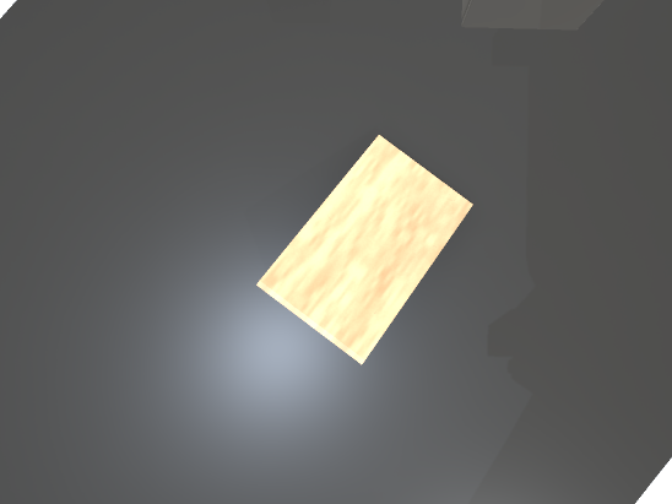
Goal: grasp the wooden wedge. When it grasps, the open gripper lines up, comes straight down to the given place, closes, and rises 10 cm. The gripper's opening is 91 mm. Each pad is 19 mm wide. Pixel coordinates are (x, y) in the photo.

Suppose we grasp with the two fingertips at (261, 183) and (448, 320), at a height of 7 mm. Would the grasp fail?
No.
